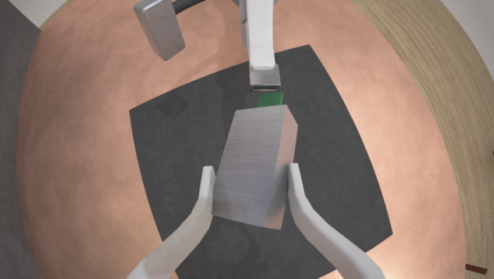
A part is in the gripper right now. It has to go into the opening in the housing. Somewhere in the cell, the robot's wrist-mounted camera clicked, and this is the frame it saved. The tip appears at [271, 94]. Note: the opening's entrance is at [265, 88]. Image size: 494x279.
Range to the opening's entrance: 10.9 cm
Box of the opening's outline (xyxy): [253, 86, 277, 90]

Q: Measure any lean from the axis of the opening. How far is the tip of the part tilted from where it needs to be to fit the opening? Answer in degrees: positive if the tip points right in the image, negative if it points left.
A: +13°

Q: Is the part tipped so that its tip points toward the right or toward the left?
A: Its tip points toward the right.
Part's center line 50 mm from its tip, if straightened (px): [277, 184]
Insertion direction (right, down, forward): [0.00, -0.92, 0.40]
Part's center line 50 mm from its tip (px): [253, 182]
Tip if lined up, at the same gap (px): [265, 92]

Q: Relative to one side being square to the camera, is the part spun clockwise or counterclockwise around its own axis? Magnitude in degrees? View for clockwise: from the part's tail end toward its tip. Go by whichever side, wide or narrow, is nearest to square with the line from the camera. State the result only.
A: Counterclockwise, 31 degrees

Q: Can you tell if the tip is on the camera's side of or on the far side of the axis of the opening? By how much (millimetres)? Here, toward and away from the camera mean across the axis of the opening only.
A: Far side, 2.6 mm

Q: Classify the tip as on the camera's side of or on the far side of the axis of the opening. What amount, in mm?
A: Far side, 2.6 mm
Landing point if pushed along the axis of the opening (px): [271, 90]

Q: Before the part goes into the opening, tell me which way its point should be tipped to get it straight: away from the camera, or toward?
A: Toward

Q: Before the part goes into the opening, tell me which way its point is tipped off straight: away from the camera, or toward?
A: Away
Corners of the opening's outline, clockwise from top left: [253, 86], [277, 86], [276, 90], [253, 90]
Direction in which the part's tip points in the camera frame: [0.22, -0.89, 0.40]

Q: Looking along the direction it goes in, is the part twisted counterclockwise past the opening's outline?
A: Yes.

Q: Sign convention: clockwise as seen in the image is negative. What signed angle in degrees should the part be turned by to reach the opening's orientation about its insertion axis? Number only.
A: -28

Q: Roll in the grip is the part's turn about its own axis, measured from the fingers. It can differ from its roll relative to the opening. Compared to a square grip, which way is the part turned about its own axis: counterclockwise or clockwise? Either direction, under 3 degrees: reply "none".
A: Counterclockwise
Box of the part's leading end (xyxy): [261, 91, 282, 97]
